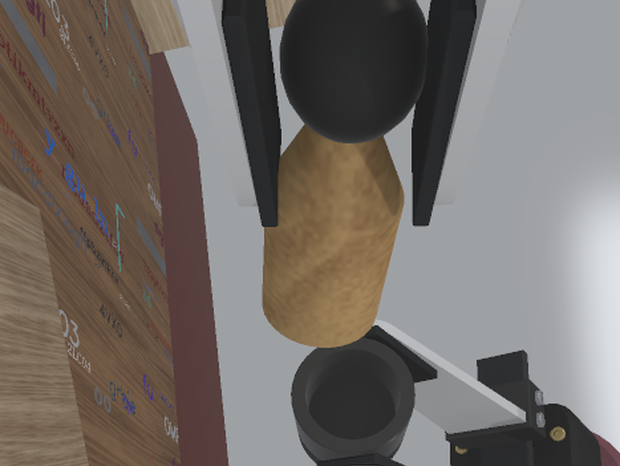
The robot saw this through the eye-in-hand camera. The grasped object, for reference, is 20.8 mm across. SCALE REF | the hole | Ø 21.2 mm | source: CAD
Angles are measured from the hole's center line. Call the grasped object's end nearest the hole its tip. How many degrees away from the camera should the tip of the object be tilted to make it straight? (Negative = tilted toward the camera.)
18.5°

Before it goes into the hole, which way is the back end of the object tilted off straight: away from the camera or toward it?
The back end is tilted 18.5° away from the camera.

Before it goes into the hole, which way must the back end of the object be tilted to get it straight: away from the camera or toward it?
The back end must be tilted 18.5° toward the camera.

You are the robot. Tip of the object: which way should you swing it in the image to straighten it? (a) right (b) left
a

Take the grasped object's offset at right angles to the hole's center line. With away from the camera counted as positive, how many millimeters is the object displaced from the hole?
6.3 mm

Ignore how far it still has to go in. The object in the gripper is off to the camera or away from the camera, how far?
Away from the camera, 6.3 mm.

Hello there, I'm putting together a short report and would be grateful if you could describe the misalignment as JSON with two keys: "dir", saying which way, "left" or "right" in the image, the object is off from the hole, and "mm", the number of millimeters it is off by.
{"dir": "left", "mm": 6.5}

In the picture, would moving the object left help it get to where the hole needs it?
No

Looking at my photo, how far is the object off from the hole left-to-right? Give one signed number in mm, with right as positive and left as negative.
-6.5 mm
